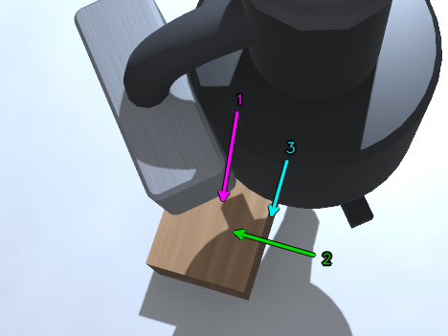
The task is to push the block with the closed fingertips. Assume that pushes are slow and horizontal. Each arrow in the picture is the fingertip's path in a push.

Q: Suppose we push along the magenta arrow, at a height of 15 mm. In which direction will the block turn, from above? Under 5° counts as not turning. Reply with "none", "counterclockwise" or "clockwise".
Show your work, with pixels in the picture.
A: The push goes from (237, 112) to (222, 199).
In the picture, it goes mostly down.
The center of mass is at (217, 228).
The push's line passes through the center of mass.
Pushing down, through the center of mass, slides it with almost no turn.
Answer: none
